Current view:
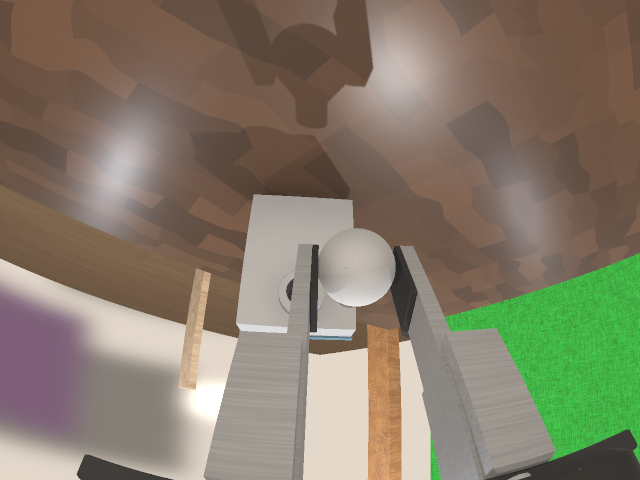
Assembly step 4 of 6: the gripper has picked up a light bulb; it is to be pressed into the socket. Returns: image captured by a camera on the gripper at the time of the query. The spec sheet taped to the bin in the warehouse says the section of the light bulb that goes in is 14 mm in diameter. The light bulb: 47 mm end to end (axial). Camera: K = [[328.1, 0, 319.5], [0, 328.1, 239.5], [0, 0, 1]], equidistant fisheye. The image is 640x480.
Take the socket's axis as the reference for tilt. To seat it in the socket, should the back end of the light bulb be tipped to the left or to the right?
right
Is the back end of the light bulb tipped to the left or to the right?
left
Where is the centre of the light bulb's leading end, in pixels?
[349, 294]
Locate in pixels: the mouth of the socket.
[301, 290]
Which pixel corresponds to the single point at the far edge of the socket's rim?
[305, 277]
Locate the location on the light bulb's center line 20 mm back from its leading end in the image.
[353, 278]
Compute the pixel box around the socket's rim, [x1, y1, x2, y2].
[286, 276, 317, 305]
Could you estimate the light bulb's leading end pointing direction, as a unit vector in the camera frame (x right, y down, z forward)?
[-0.01, 0.49, 0.87]
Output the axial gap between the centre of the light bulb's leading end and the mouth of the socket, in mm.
7.5
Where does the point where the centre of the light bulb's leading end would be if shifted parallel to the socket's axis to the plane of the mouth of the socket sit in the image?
[346, 299]
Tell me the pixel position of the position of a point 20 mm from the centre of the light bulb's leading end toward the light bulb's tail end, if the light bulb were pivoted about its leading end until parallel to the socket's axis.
[356, 279]
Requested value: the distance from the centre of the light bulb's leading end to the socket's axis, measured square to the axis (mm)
22.8
